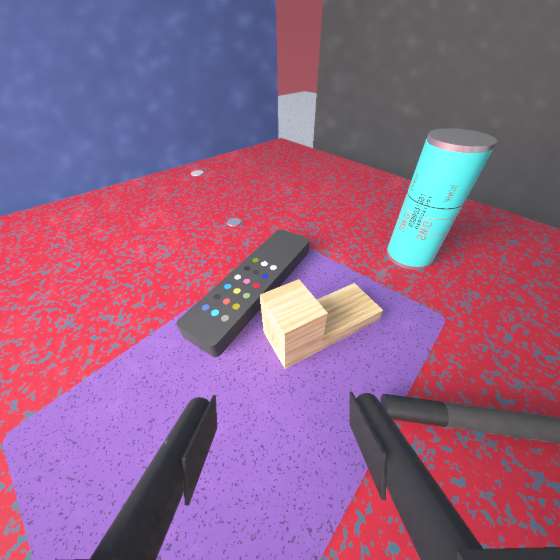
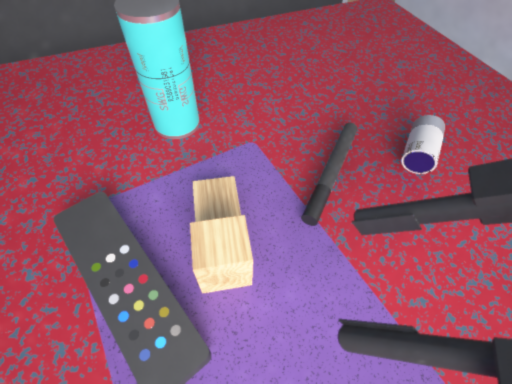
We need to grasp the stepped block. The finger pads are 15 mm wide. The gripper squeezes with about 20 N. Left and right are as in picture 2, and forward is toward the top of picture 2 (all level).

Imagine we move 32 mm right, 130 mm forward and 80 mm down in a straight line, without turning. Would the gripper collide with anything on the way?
Yes.
